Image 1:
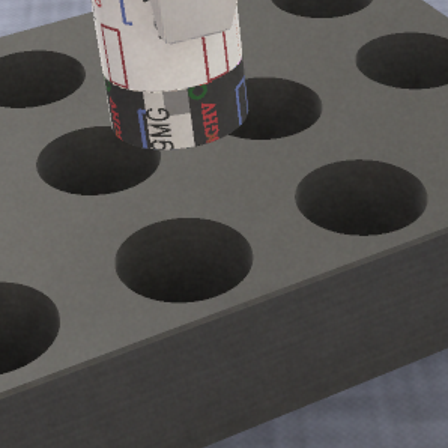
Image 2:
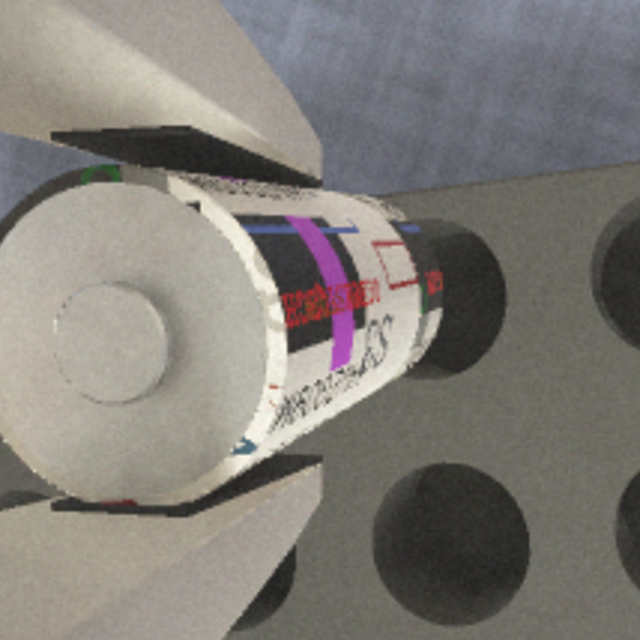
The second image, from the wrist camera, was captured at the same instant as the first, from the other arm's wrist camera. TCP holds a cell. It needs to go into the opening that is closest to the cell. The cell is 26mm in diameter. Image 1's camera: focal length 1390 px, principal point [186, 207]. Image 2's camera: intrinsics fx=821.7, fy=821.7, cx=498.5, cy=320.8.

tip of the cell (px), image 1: [180, 118]
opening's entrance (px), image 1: [183, 258]
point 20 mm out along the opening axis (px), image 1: [178, 177]
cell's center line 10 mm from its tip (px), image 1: [173, 70]
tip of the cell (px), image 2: [348, 292]
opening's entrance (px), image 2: [426, 298]
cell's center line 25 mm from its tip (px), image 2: [266, 310]
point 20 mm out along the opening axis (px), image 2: [389, 295]
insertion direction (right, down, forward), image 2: [0.19, 0.00, 0.98]
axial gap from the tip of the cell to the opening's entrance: 33.1 mm
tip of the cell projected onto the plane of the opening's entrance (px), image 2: [420, 299]
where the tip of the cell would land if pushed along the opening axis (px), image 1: [188, 257]
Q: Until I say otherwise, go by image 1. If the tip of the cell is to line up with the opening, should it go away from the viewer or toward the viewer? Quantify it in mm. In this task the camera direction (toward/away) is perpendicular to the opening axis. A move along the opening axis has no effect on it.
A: 0.4 mm toward
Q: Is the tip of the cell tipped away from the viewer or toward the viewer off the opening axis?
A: toward
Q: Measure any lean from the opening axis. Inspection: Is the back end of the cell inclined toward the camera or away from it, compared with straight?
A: The back end is inclined 5.2° away from the camera.
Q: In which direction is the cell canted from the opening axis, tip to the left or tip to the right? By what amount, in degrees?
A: 3.8° right
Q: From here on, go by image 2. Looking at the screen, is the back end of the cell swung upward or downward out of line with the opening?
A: downward
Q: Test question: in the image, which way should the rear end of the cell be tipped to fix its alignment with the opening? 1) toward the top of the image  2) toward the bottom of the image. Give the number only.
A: 1
